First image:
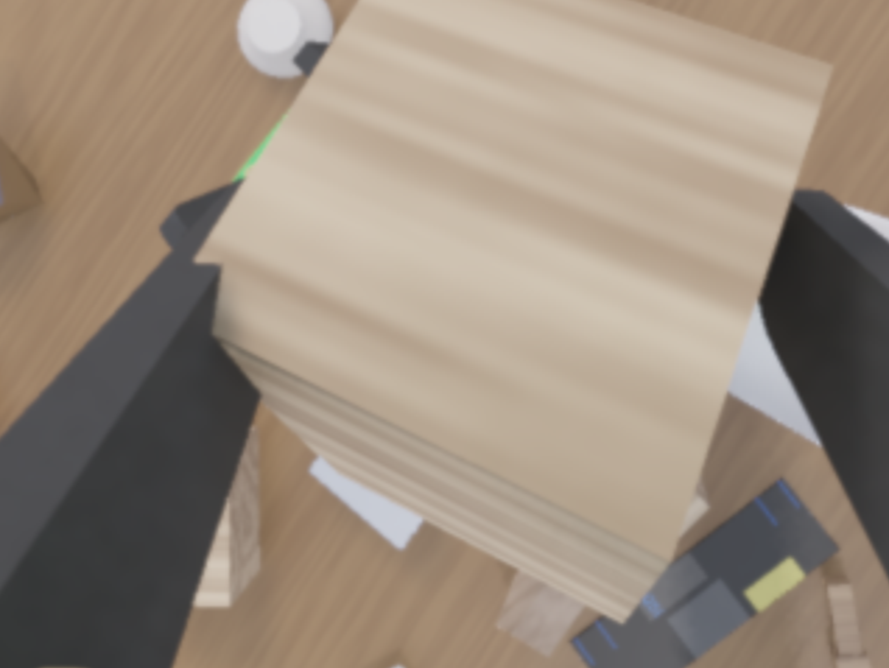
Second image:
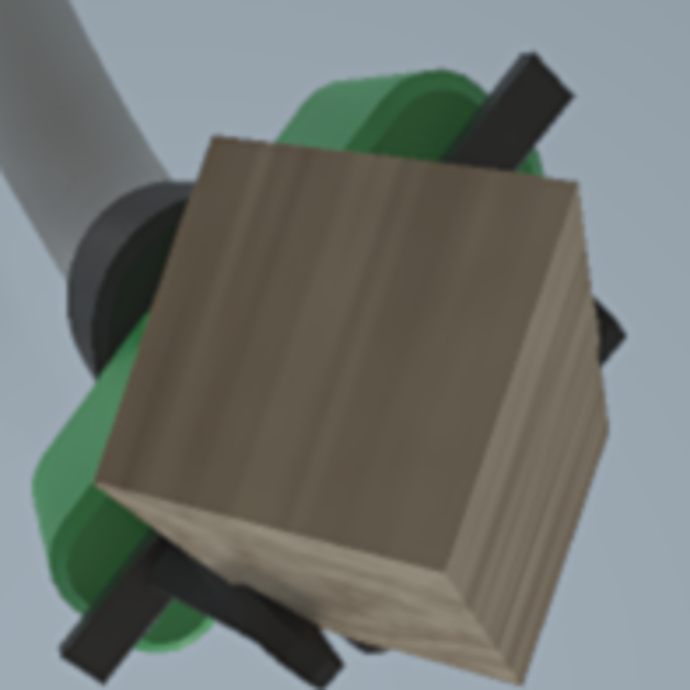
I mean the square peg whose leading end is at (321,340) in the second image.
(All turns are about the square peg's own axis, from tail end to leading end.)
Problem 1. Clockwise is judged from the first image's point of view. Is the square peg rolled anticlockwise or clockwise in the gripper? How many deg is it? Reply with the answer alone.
24.5° clockwise
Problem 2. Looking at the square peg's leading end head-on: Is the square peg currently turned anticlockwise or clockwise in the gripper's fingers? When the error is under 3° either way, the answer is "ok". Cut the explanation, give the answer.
Anticlockwise
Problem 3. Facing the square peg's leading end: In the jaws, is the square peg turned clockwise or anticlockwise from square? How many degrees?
24.5° anticlockwise
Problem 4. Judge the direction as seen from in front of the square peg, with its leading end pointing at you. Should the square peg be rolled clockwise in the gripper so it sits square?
Yes
